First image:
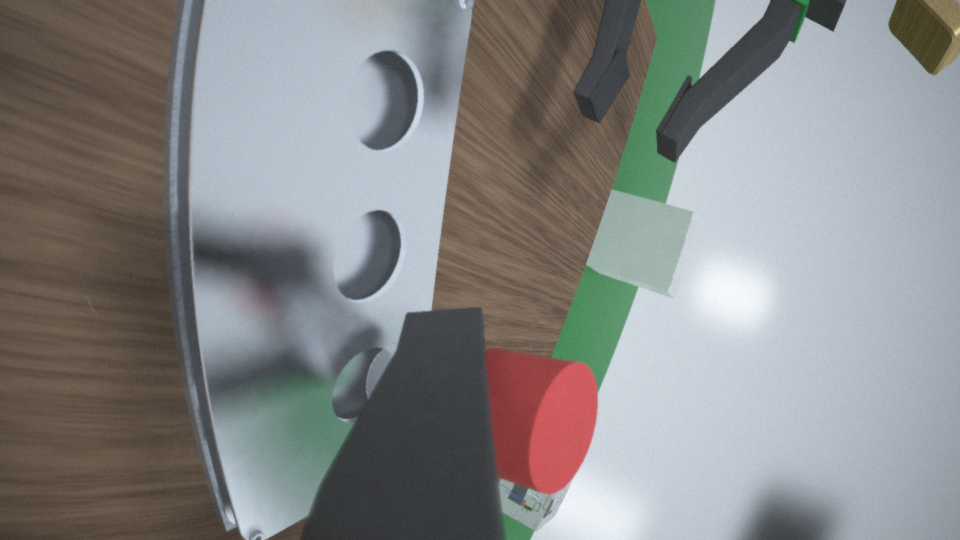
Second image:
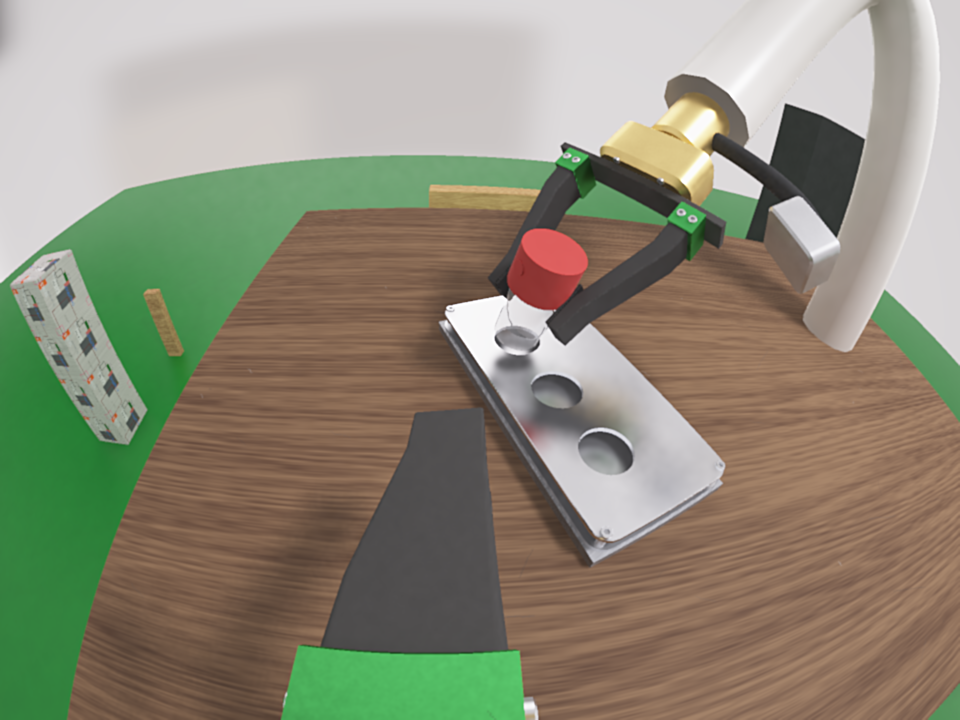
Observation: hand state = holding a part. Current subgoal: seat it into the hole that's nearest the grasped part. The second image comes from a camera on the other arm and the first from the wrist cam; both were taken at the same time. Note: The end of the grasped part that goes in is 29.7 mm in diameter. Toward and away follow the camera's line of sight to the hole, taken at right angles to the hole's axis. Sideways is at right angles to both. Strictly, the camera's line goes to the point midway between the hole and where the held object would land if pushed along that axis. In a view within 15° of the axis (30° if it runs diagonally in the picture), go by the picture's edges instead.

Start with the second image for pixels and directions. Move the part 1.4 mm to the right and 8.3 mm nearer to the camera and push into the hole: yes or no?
No. That move goes the wrong way. Swing the part's rear end 12 deg to the left and 11 deg further from the camera, pivoting on its tip. Shift the part 1.4 mm to the right and 8.3 mm further from the camera. Then guide it straight in.
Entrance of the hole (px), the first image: [365, 386]
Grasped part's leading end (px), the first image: [397, 380]
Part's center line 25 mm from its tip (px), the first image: [446, 395]
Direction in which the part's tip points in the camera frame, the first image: [-0.77, -0.04, 0.64]
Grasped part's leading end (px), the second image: [516, 333]
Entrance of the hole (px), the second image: [517, 339]
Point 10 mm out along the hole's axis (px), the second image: [519, 327]
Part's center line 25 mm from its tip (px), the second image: [528, 307]
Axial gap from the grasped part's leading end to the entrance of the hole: 11.1 mm
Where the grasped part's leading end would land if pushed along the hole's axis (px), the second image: [514, 346]
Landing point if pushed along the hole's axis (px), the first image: [376, 367]
